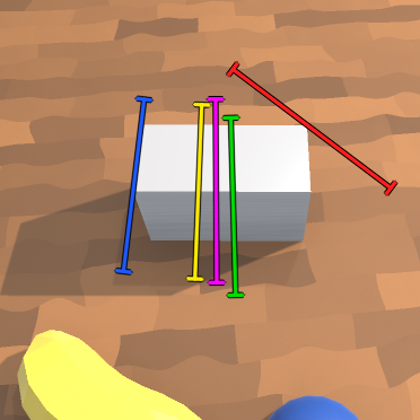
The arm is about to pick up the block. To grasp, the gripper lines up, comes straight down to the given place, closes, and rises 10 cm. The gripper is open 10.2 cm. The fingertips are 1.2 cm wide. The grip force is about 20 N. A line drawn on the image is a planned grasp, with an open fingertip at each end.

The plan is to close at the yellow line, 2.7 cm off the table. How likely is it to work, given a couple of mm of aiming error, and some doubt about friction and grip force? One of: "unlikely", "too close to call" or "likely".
likely
